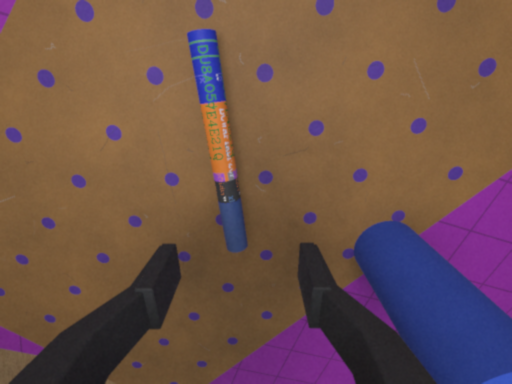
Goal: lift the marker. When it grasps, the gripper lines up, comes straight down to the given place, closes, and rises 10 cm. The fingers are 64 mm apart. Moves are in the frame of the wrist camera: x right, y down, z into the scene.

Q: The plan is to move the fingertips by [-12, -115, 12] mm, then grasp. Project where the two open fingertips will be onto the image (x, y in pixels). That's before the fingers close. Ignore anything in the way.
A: [165, 57] and [274, 56]

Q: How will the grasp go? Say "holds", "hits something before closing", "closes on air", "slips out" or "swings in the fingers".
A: holds
